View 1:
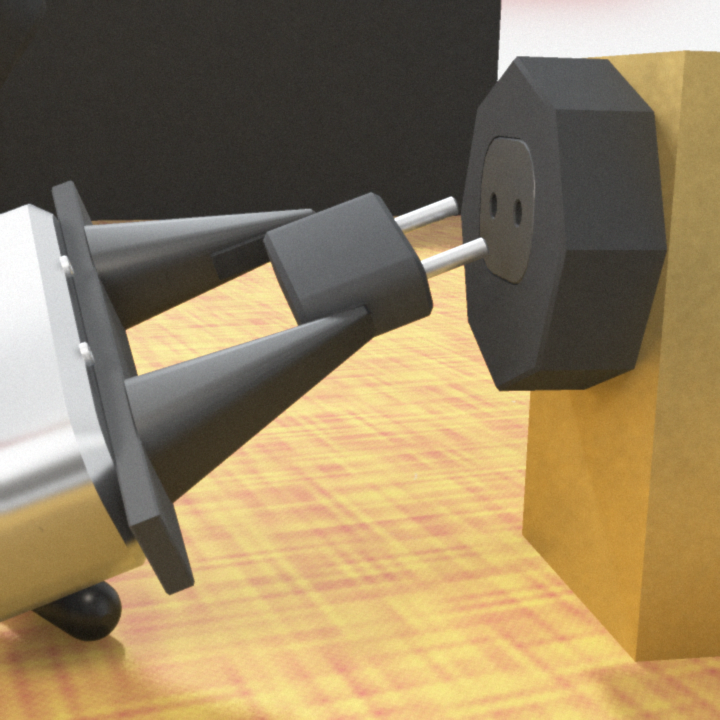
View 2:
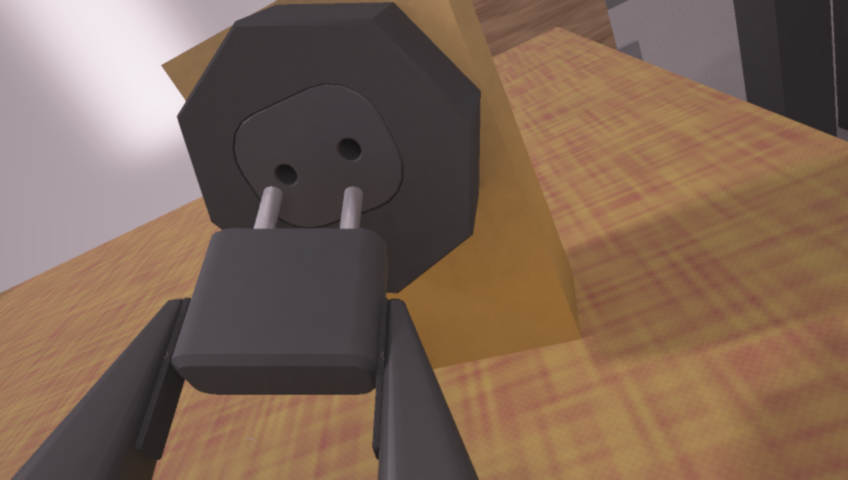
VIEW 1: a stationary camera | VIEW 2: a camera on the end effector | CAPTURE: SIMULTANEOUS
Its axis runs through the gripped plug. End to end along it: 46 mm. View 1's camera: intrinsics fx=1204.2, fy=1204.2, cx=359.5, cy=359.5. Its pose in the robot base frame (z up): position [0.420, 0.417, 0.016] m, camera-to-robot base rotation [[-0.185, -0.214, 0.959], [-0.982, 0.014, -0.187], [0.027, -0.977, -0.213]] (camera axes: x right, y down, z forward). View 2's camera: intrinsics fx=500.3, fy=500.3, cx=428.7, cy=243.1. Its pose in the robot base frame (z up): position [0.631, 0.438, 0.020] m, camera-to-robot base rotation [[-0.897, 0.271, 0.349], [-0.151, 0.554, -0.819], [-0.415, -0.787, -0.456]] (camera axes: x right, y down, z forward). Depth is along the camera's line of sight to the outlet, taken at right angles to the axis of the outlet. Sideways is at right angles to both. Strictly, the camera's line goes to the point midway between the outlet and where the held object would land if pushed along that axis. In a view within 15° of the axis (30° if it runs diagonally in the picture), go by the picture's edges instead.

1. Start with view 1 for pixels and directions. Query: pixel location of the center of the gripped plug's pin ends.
(470, 225)
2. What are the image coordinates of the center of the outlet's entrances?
(504, 209)
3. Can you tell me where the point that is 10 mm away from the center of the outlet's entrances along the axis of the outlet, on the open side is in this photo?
(464, 208)
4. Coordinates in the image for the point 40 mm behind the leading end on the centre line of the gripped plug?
(312, 286)
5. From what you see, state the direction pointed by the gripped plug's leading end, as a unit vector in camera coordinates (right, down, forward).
[0.93, -0.36, 0.09]
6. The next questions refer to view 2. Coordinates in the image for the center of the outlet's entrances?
(317, 163)
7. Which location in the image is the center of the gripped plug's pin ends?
(314, 191)
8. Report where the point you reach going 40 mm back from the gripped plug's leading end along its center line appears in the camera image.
(285, 348)
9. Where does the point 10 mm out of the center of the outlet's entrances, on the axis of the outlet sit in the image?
(302, 181)
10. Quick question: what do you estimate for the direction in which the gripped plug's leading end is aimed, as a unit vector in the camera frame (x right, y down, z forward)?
[0.00, -0.80, 0.59]
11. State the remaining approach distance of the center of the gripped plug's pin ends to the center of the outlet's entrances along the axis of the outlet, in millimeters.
8.2 mm
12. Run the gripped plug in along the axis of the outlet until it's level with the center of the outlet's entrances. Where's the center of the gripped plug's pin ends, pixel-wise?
(325, 176)
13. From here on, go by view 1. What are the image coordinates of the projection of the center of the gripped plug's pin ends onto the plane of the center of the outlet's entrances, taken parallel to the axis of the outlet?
(504, 225)
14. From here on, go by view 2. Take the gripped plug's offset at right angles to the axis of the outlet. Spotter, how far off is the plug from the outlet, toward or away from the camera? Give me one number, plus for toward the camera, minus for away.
-1.6 mm
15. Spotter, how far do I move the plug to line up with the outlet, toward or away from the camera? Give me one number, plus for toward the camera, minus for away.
+1.6 mm
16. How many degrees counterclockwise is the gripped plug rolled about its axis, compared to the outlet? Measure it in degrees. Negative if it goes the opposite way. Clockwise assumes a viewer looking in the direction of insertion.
-26
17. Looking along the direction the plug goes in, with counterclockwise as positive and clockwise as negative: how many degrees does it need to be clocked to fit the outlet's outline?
26°
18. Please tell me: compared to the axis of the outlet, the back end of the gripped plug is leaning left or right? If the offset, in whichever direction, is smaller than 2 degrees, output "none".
Right
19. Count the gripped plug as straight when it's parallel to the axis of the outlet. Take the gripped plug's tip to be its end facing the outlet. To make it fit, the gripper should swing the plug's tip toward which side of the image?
Right
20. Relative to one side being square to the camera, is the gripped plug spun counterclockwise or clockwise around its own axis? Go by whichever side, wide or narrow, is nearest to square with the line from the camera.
Counterclockwise
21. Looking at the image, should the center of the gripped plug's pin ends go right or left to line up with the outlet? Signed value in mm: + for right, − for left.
-3.4
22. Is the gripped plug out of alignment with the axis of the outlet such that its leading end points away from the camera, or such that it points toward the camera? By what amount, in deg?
Toward, 10 degrees
